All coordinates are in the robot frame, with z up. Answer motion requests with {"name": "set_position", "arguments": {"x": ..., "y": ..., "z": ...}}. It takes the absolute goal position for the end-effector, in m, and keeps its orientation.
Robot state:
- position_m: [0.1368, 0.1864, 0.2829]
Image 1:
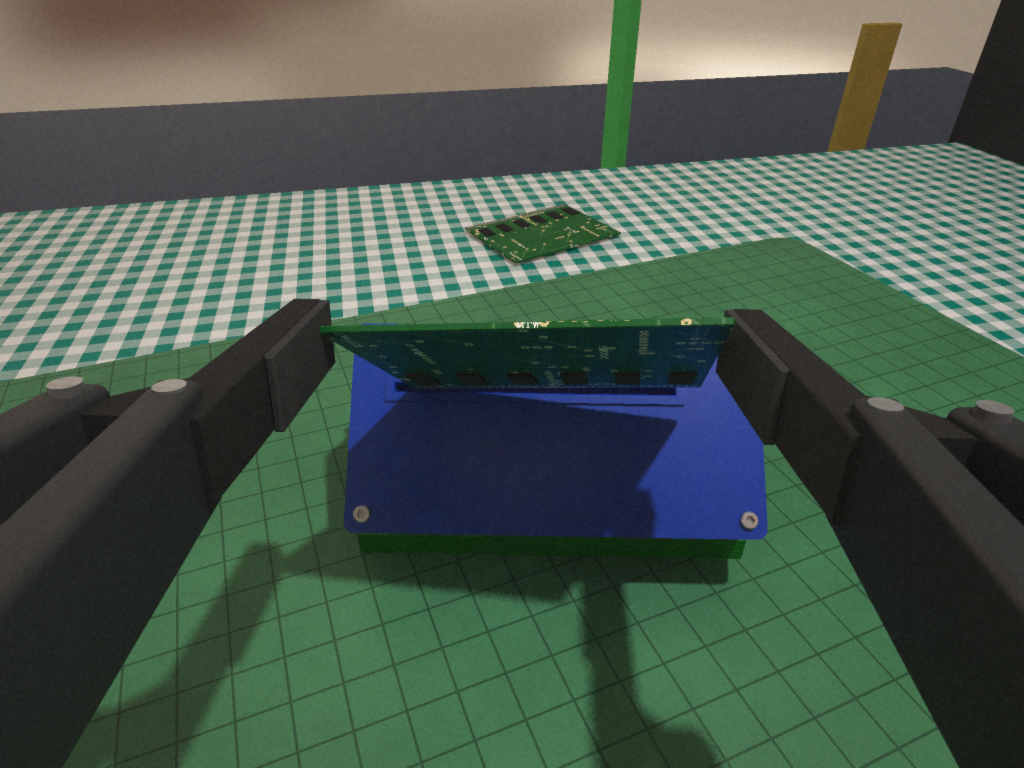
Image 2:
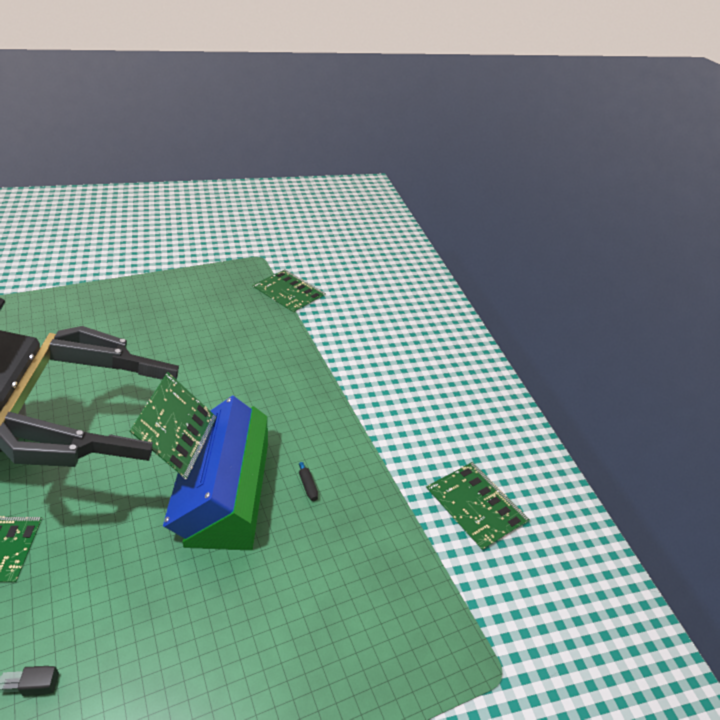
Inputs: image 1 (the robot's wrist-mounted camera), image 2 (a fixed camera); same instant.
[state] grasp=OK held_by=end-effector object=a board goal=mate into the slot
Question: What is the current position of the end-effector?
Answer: [0.1368, 0.1864, 0.2829]
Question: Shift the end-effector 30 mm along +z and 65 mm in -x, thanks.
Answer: {"name": "set_position", "arguments": {"x": 0.0718, "y": 0.1864, "z": 0.3129}}
